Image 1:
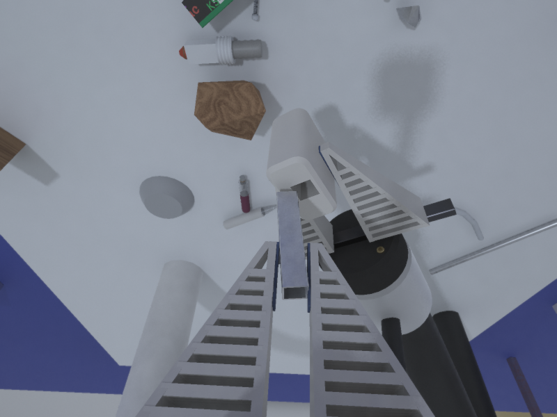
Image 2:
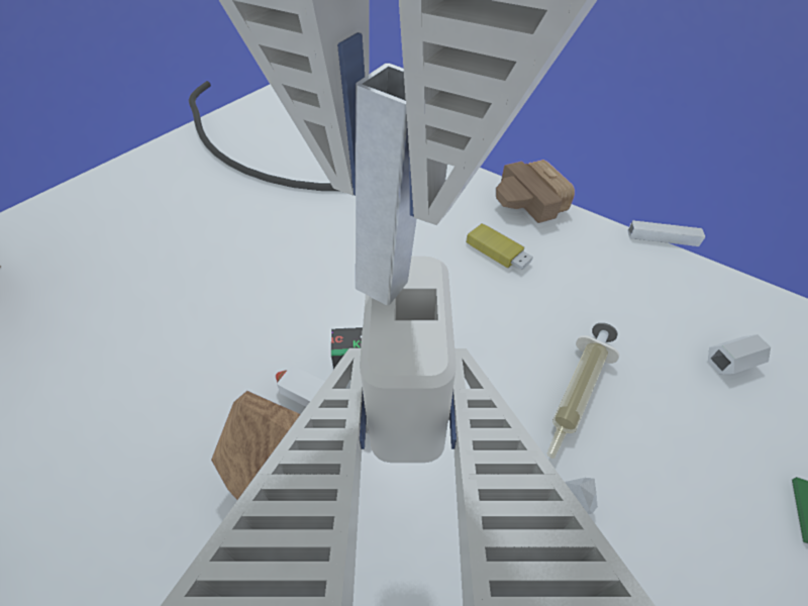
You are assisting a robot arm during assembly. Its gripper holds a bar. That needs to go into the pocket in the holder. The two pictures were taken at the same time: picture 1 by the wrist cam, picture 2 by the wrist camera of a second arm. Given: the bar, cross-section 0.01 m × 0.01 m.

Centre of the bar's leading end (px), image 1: (286, 198)
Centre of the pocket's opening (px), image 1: (305, 190)
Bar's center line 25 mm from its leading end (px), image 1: (290, 239)
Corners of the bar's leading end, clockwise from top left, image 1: (276, 191), (297, 190), (296, 205), (276, 206)
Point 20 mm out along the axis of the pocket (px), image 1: (305, 221)
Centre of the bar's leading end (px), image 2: (382, 284)
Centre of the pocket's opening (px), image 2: (416, 304)
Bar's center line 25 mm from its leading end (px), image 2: (387, 205)
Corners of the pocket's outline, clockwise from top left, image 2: (395, 288), (436, 288), (438, 320), (394, 320)
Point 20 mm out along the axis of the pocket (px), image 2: (417, 244)
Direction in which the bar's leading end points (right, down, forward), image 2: [-0.09, 0.62, 0.78]
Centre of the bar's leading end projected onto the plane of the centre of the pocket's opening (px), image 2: (382, 295)
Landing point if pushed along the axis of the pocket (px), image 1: (287, 192)
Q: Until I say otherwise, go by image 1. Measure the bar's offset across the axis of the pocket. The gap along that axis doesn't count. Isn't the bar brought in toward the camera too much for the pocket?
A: No
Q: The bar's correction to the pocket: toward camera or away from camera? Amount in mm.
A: Toward camera, 1.8 mm.
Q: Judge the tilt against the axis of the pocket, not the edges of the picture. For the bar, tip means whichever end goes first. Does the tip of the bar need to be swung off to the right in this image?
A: Yes.
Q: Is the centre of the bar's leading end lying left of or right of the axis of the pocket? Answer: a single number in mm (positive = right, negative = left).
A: -8.8
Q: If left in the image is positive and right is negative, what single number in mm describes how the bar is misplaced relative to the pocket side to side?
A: +8.8 mm
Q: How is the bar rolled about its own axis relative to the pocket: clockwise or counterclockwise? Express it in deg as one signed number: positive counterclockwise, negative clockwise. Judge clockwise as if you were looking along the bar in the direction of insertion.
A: -30
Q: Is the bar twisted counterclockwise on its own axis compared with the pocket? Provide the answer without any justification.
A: No
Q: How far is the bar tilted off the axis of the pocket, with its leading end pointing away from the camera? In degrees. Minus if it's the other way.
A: 1
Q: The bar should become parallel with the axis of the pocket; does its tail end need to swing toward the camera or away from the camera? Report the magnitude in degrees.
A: 1 degree away
